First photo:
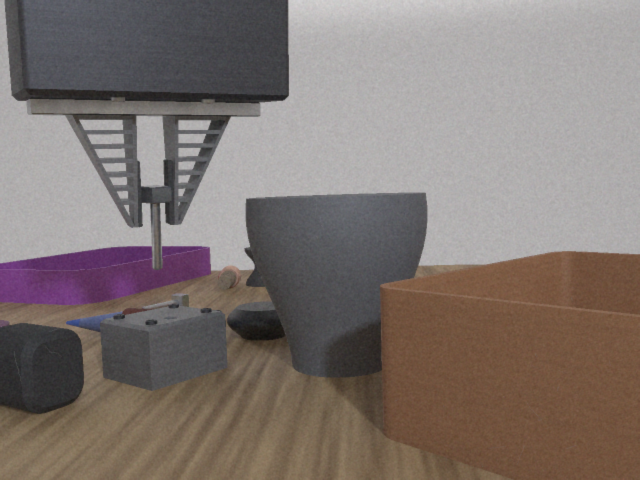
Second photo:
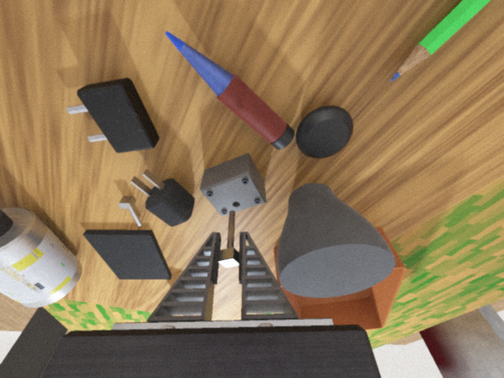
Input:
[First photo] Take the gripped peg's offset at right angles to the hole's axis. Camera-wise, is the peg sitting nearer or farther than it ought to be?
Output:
farther
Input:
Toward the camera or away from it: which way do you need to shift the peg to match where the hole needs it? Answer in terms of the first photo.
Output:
Toward
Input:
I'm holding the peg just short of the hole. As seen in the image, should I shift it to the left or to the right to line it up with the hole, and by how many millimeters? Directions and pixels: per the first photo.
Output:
To the right, 4.3 mm
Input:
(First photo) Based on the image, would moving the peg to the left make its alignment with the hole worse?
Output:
Yes
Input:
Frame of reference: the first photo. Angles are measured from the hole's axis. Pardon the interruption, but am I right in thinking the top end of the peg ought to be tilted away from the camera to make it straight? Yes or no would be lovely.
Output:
Yes
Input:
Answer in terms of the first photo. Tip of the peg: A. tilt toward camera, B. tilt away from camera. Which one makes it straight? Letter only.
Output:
A
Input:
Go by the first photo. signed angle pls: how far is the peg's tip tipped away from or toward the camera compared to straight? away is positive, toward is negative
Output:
+5°
